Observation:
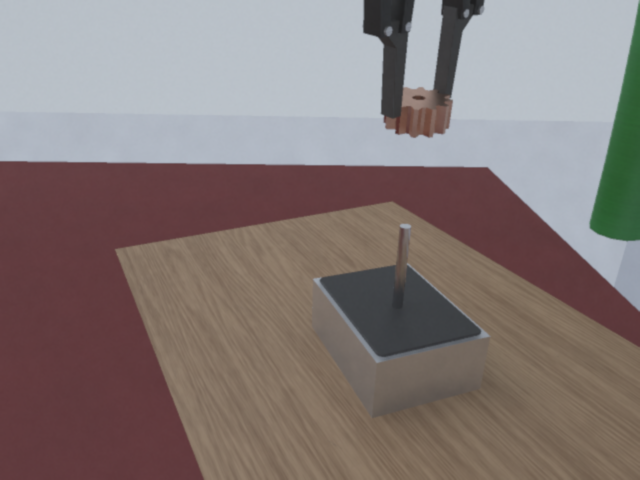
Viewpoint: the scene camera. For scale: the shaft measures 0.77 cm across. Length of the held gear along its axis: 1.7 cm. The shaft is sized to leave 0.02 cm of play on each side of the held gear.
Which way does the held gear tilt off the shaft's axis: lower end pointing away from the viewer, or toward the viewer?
away
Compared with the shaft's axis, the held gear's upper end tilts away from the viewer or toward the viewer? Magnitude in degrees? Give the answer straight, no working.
toward, 9 deg
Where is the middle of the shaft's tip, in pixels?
(405, 226)
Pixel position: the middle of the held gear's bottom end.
(415, 124)
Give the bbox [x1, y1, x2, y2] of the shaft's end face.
[399, 223, 411, 228]
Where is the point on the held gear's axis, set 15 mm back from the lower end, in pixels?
(418, 101)
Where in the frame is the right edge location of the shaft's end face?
(411, 226)
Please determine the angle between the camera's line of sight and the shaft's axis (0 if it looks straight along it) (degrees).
67 deg
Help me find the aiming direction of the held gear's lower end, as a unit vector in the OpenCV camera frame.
[-0.01, 0.83, 0.56]
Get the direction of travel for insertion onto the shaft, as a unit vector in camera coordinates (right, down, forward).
[-0.03, 0.90, 0.43]
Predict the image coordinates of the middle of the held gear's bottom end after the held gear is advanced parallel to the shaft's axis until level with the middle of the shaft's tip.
(405, 226)
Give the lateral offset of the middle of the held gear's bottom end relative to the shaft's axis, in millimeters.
0 mm
